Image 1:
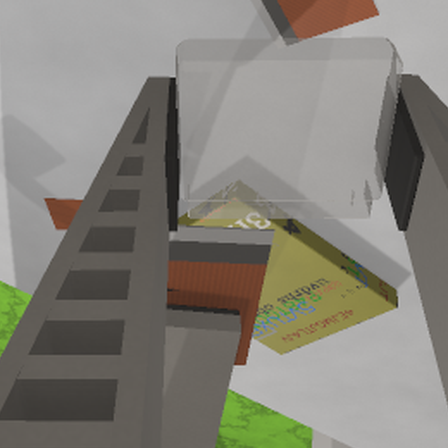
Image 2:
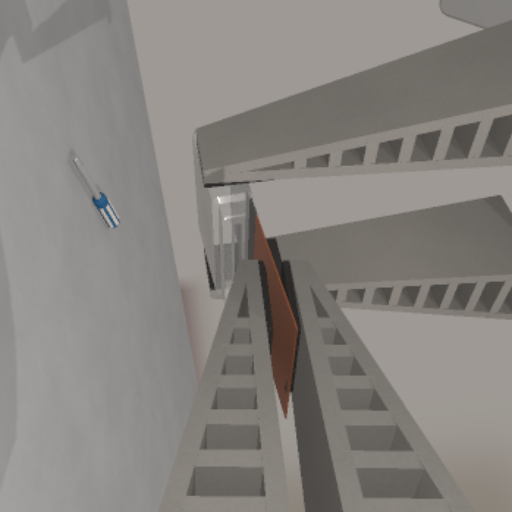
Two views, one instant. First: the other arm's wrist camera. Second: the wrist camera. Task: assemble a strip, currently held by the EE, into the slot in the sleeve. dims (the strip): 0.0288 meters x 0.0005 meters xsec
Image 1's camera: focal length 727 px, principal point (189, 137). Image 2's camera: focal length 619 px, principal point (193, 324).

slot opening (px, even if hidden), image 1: (277, 207)
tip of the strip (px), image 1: (205, 227)
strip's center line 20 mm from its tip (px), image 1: (196, 292)
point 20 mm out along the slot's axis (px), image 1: (272, 277)
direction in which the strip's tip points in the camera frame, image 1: [0.09, -0.80, -0.59]
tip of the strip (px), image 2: (245, 237)
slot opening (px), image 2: (238, 264)
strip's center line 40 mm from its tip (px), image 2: (284, 357)
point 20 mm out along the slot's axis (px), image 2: (255, 321)
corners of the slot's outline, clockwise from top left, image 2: (234, 225), (241, 224), (241, 298), (235, 299)
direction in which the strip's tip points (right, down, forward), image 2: [-0.14, -0.72, 0.68]
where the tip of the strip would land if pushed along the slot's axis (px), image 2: (241, 225)
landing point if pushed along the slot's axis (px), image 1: (205, 210)
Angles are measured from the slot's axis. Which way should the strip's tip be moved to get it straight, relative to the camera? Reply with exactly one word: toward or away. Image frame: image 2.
toward
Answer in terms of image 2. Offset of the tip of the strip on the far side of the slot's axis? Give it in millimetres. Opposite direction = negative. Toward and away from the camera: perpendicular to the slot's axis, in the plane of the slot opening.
-14.1
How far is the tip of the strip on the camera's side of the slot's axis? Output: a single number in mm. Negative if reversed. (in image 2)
14.1
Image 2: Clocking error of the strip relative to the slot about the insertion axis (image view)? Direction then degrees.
CW 2 deg
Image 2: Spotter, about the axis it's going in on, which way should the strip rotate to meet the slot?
Counterclockwise
